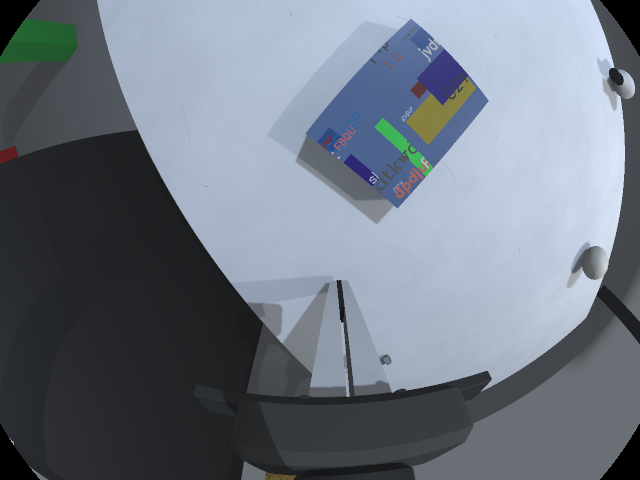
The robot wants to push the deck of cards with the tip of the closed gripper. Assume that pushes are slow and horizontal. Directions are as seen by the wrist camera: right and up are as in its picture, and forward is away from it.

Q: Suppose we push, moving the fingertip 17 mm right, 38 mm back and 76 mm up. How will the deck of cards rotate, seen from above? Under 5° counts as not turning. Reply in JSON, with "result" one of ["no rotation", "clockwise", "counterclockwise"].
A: {"result": "no rotation"}

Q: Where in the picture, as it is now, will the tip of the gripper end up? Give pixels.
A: (375, 160)

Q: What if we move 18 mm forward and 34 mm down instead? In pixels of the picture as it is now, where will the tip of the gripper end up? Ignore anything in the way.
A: (336, 324)
